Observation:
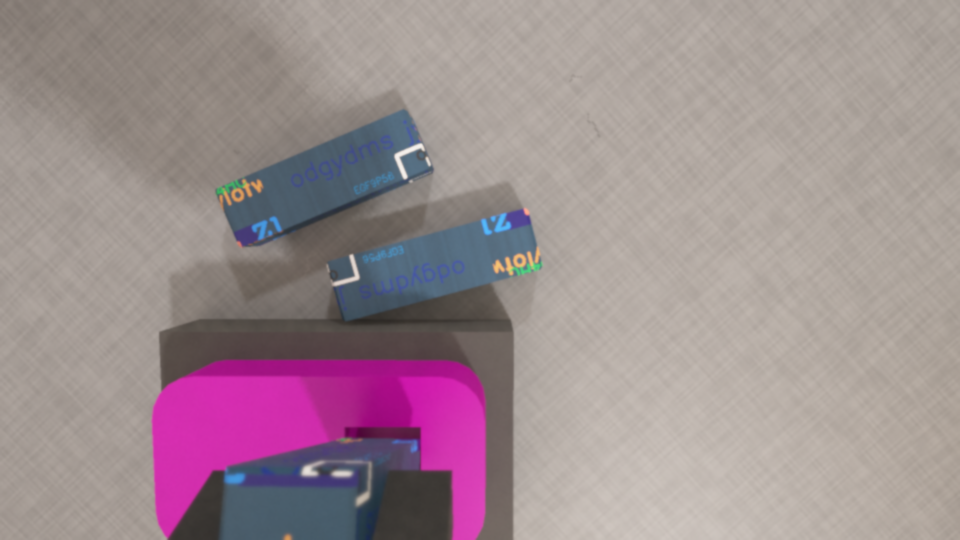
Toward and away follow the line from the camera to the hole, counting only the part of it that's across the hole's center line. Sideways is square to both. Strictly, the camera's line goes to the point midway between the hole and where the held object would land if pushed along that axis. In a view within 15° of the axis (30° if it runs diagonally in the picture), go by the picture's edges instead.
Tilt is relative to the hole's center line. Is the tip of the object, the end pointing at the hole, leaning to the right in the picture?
Yes
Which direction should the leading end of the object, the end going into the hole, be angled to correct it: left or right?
left
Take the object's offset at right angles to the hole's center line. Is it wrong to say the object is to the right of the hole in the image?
No
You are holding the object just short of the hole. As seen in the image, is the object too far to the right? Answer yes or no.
Yes
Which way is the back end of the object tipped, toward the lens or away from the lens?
Toward the lens
